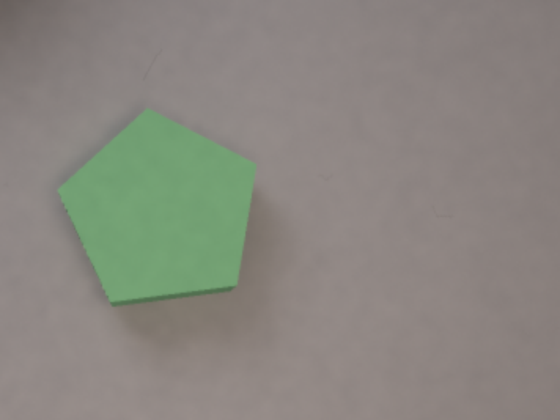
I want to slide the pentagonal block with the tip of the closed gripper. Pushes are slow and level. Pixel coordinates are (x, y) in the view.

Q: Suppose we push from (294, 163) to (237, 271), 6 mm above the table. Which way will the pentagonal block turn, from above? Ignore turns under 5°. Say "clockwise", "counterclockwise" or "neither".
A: clockwise
